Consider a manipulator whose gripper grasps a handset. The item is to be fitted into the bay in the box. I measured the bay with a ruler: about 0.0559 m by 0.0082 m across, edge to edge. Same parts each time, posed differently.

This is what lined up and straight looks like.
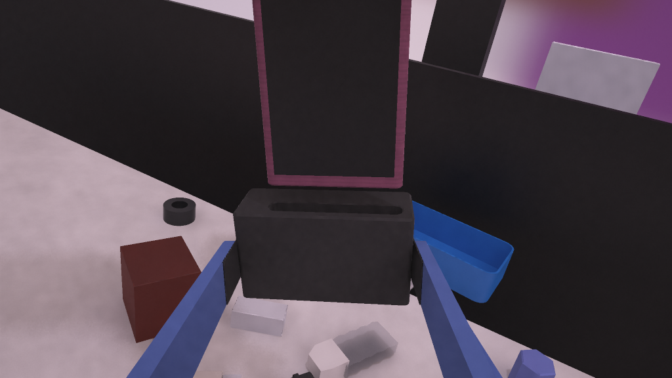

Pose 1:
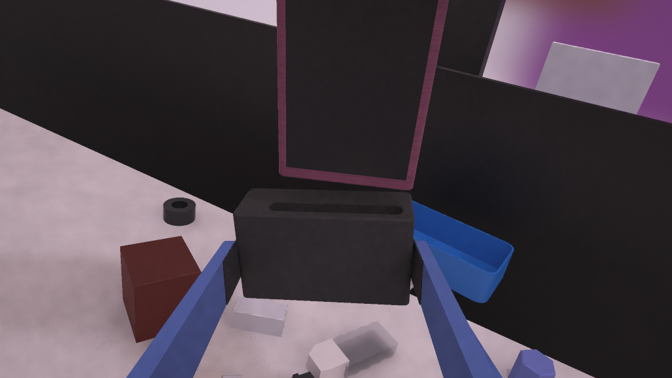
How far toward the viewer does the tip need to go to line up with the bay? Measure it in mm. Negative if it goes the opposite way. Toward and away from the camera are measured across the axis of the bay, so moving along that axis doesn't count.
1.1
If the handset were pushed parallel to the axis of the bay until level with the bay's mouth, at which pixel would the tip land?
[345, 206]

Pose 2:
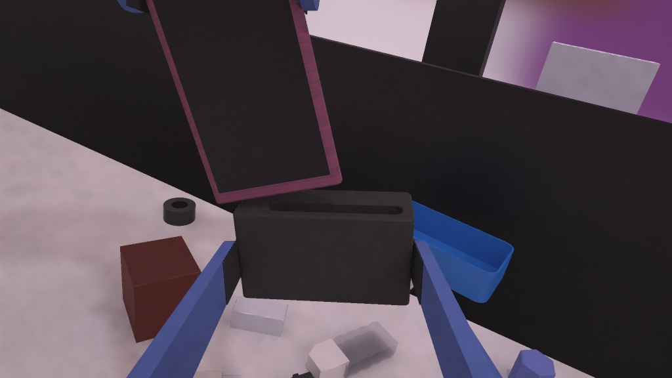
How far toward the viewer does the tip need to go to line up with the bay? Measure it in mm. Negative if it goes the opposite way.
5.0
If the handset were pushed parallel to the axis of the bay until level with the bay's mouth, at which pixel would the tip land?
[279, 205]

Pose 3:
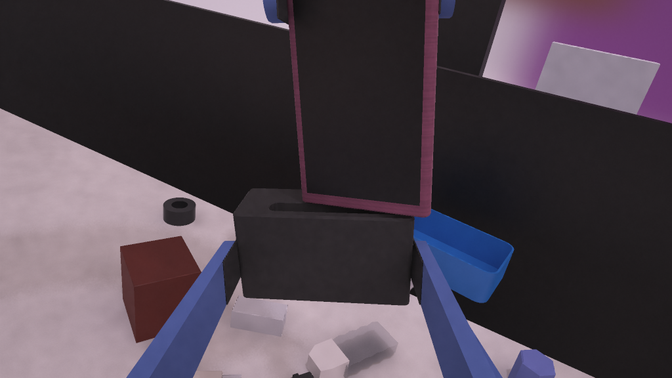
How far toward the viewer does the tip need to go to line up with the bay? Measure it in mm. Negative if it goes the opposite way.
-1.9
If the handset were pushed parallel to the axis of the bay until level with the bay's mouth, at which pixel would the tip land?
[363, 209]

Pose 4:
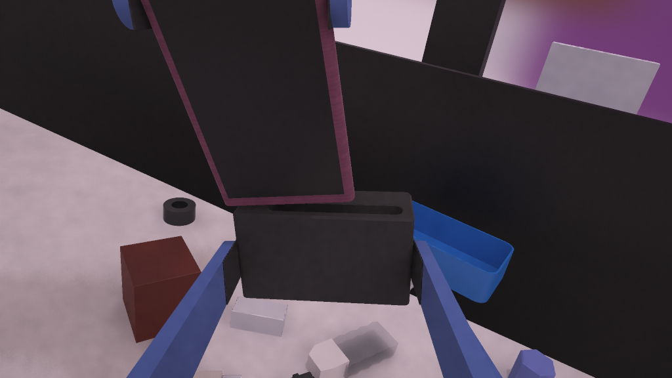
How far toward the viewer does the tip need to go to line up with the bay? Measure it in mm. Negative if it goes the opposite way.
2.0
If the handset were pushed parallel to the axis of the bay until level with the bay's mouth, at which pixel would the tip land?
[289, 207]

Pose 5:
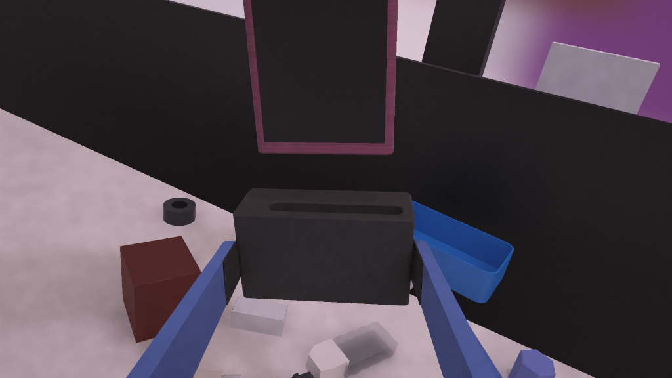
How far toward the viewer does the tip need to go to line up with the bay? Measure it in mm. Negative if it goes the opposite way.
4.3
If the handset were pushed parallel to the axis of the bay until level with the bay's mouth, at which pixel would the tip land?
[326, 203]

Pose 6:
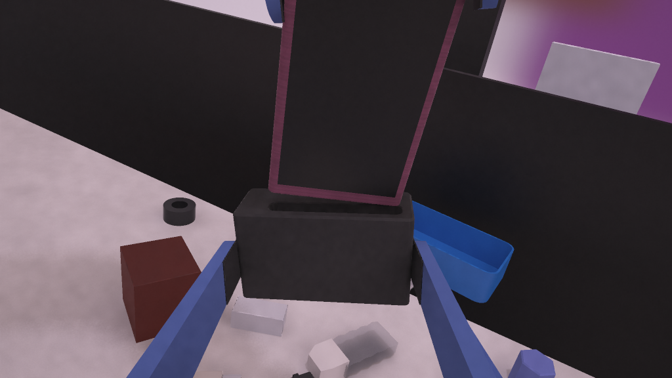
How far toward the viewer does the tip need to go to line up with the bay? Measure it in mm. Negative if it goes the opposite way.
0.4
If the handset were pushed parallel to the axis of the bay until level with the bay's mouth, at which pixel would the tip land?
[335, 207]

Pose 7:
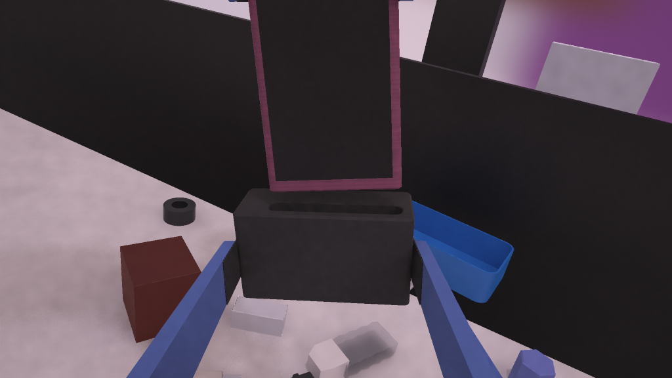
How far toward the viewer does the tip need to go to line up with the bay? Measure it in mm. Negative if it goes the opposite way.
2.4
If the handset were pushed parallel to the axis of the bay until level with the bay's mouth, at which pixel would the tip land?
[335, 205]
